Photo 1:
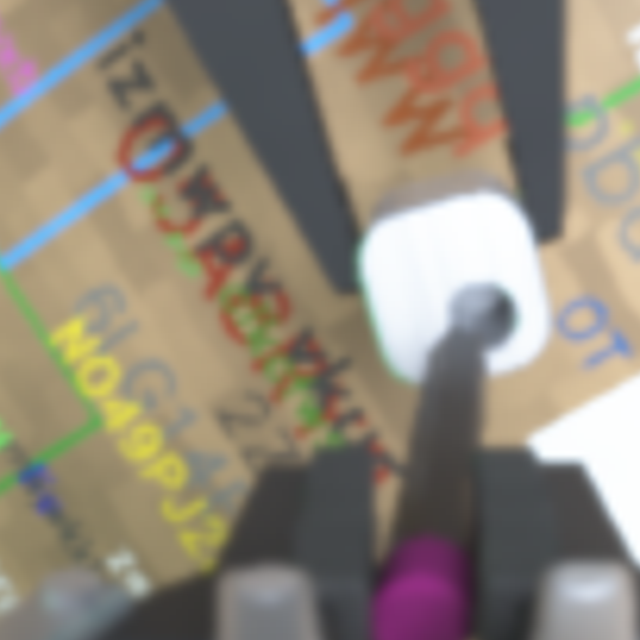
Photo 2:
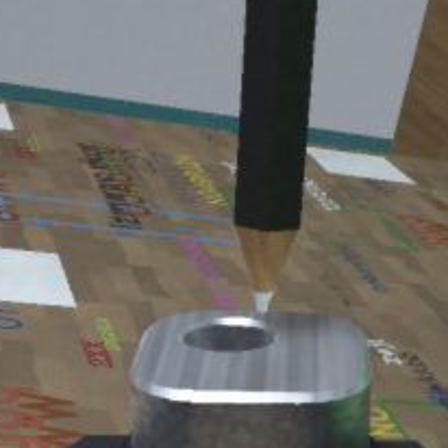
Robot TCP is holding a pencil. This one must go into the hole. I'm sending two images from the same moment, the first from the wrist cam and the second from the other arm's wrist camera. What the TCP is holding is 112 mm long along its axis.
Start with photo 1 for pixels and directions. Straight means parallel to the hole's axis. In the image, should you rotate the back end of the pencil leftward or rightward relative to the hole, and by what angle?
Rightward, 3°
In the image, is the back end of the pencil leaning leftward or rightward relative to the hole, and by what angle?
Leftward, 3°
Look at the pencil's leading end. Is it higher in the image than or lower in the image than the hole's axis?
Lower
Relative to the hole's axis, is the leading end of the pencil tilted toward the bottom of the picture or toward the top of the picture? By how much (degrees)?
0°
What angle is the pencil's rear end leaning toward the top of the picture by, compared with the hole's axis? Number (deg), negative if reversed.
0
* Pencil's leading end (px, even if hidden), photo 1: (461, 336)
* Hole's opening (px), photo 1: (483, 317)
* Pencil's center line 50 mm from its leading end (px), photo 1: (449, 426)
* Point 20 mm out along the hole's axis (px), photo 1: (489, 346)
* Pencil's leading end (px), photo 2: (261, 311)
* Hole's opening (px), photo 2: (228, 334)
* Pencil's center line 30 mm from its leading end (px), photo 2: (277, 66)
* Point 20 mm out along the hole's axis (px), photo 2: (227, 174)
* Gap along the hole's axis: 3 mm
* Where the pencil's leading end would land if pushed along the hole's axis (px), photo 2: (261, 330)
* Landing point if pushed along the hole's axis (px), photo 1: (461, 332)
